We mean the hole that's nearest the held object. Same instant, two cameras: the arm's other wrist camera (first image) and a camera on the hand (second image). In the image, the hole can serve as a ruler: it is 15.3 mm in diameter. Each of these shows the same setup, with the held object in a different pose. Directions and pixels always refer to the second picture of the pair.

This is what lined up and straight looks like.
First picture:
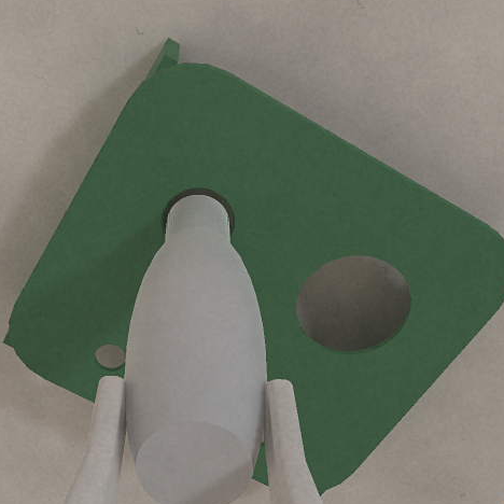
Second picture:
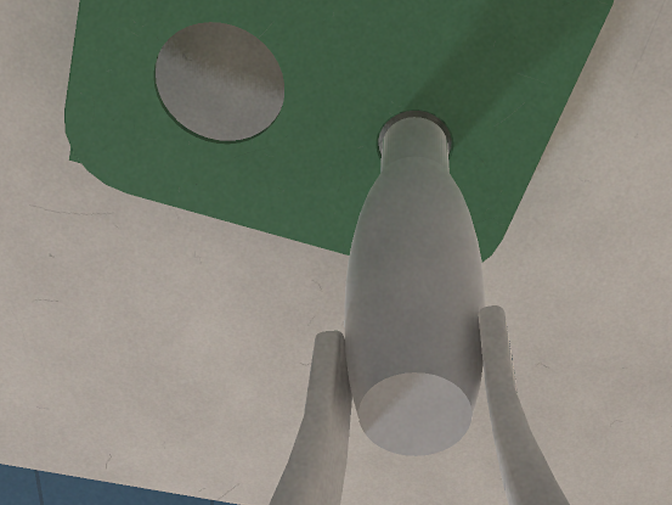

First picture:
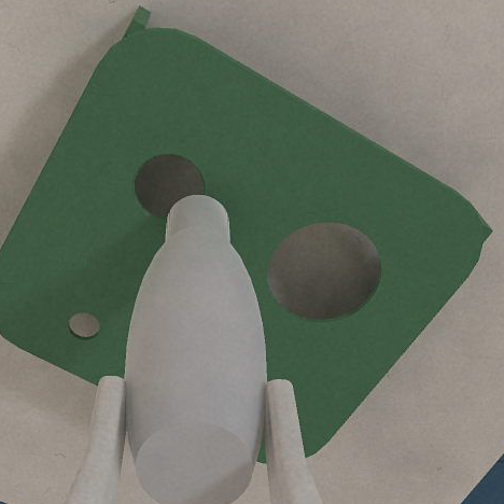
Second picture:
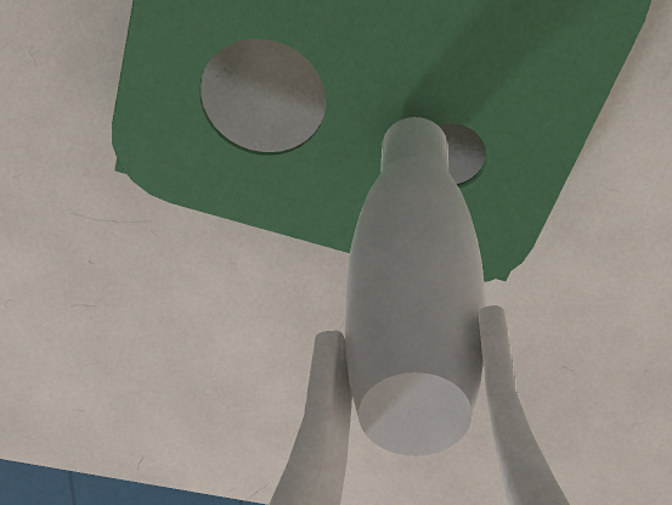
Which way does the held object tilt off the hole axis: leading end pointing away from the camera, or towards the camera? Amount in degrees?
0°
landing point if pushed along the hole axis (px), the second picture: x=414, y=136
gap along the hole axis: 4.3 mm

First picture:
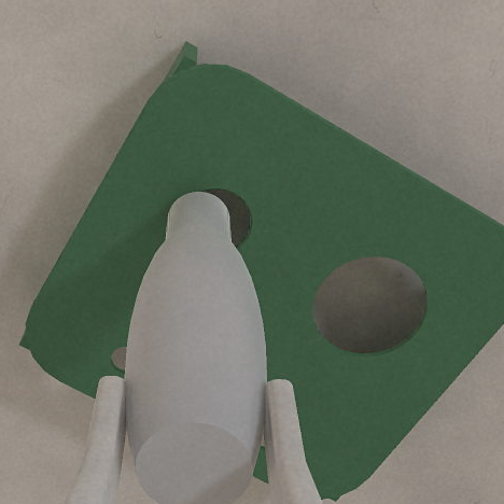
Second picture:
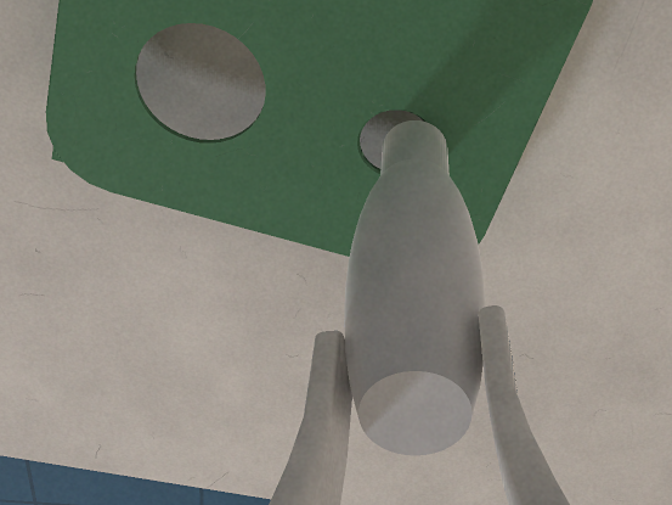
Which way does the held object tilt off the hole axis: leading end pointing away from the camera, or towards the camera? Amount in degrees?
away, 2°
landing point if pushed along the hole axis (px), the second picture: x=414, y=146
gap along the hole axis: 1.2 mm

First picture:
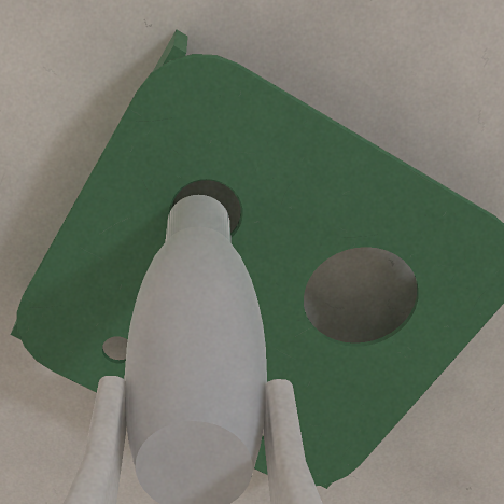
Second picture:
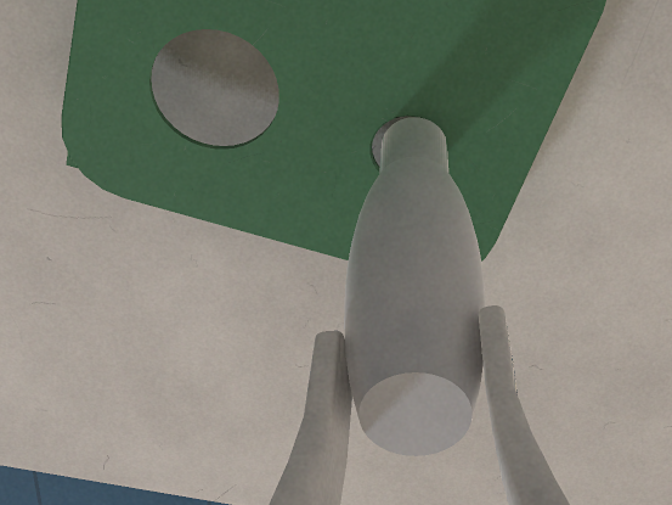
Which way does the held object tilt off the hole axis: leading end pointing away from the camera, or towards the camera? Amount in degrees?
0°
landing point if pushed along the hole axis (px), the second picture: x=414, y=142
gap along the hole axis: 1.4 mm
